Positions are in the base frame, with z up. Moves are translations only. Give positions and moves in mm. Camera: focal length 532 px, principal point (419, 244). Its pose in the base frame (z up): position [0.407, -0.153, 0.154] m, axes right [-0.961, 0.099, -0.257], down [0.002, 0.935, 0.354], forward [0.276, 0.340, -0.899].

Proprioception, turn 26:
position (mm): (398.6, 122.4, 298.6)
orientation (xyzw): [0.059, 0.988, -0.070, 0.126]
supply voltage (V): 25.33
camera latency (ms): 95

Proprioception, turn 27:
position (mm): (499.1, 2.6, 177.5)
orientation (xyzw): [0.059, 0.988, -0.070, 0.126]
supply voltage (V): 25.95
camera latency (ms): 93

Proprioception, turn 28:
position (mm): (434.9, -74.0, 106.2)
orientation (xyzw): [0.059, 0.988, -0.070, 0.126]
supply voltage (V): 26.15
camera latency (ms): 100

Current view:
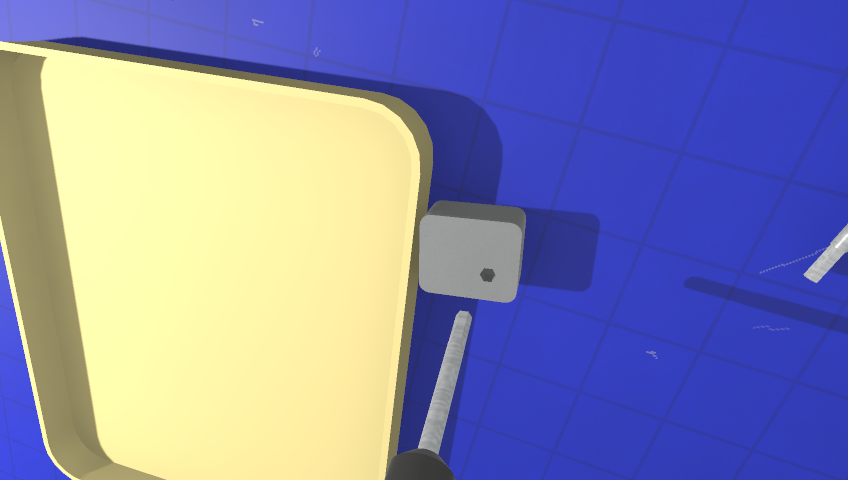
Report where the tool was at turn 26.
(398.6, 122.4, 298.6)
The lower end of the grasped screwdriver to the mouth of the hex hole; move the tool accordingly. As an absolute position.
(432.7, -73.8, 81.1)
